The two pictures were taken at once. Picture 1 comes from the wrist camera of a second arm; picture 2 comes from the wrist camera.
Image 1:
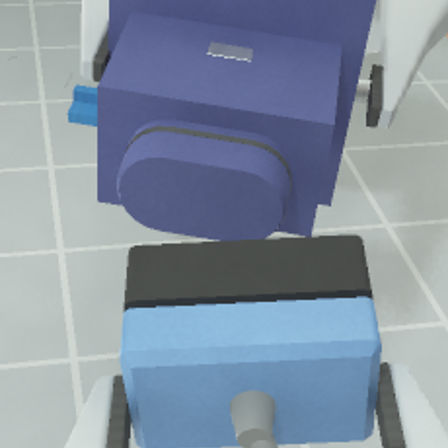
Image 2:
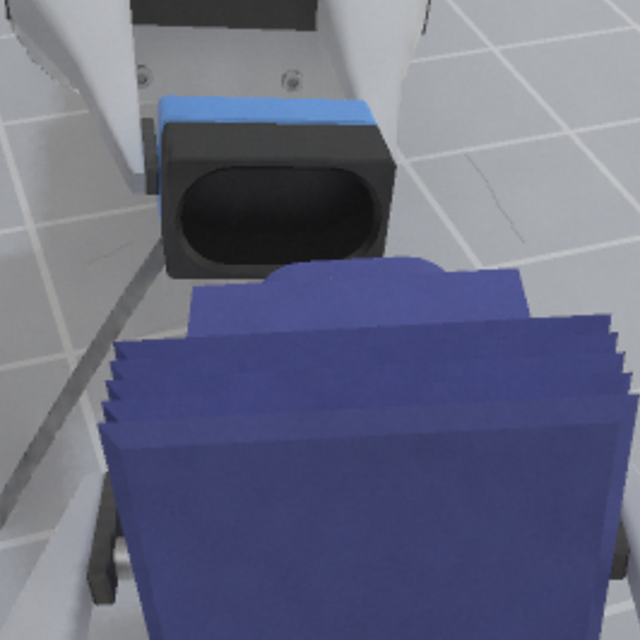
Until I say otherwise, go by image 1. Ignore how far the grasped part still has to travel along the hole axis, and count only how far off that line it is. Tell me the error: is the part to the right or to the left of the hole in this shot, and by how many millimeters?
To the left, 7.4 millimeters
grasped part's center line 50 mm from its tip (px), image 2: (371, 562)
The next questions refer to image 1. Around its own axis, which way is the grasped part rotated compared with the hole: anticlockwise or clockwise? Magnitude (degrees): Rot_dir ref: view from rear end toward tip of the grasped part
anticlockwise, 9 degrees
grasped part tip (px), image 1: (200, 202)
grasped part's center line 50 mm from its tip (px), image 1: (235, 64)
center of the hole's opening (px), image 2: (280, 221)
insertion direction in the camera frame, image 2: [-0.16, -0.65, 0.74]
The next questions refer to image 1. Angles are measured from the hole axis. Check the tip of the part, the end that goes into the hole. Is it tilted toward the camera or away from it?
Toward the camera
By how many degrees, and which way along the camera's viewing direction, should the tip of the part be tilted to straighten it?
2° away from the camera
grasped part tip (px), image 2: (354, 306)
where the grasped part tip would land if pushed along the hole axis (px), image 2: (326, 223)
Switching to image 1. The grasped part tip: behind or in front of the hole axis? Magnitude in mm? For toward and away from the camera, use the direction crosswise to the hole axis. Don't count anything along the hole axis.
behind, 0.6 mm
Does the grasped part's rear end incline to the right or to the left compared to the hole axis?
right
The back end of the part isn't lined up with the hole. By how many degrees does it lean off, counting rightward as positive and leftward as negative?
+8°
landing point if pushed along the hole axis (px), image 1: (200, 294)
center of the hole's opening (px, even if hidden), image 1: (247, 290)
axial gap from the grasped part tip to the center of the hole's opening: 23.9 mm
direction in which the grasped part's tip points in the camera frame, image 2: [-0.02, -0.68, 0.74]
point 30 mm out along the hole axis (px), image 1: (242, 177)
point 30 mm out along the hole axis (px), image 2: (310, 328)
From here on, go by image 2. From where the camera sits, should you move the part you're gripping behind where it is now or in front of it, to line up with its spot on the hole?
In front
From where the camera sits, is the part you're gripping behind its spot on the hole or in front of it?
Behind
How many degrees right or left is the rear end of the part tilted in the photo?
9° left.
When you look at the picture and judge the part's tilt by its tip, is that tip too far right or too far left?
The tip is too far right.
